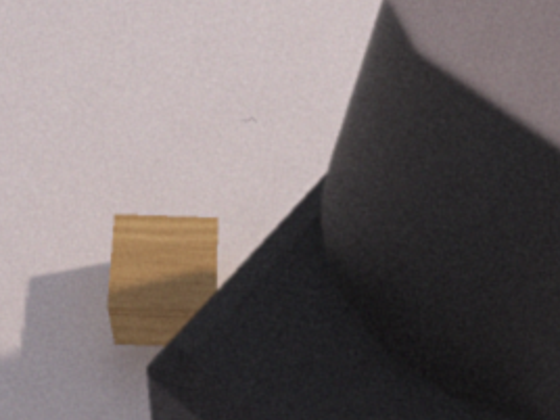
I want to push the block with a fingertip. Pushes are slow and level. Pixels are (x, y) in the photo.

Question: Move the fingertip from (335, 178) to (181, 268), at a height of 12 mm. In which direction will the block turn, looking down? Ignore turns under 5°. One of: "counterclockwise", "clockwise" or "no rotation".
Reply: counterclockwise
